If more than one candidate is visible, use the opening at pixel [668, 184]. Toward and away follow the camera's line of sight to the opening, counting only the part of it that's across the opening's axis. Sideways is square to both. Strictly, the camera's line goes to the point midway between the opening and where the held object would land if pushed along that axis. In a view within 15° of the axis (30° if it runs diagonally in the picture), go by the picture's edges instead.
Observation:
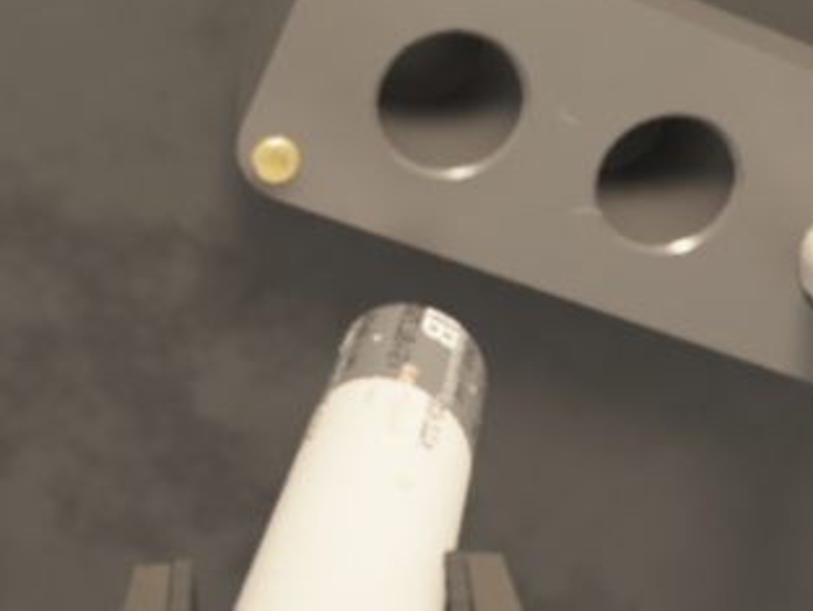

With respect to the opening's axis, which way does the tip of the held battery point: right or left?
right
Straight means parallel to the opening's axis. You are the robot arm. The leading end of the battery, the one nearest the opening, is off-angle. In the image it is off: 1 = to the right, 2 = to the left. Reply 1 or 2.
1
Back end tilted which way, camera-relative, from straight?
Toward the camera.
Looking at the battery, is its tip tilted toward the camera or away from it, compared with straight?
away
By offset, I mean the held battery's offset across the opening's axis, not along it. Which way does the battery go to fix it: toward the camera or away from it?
Toward the camera, 0.7 mm.
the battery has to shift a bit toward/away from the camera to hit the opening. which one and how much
toward, 0.7 mm
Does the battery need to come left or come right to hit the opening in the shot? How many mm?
Right, 40.0 mm
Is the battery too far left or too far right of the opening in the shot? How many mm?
Left, 40.0 mm
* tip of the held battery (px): [412, 367]
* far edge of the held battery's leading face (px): [442, 429]
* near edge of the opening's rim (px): [640, 127]
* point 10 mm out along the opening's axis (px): [700, 222]
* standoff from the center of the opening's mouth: 9.5 mm
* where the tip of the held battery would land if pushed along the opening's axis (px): [400, 323]
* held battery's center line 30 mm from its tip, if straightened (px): [464, 555]
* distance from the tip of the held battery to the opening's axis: 40.0 mm
